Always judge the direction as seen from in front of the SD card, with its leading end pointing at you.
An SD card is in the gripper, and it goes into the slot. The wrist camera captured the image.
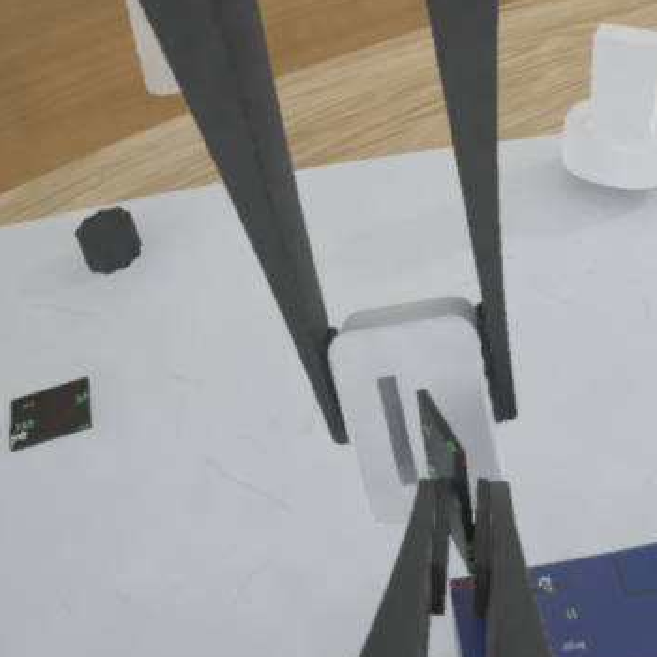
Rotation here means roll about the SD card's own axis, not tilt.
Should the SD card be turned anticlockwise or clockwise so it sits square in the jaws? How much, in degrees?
9° anticlockwise
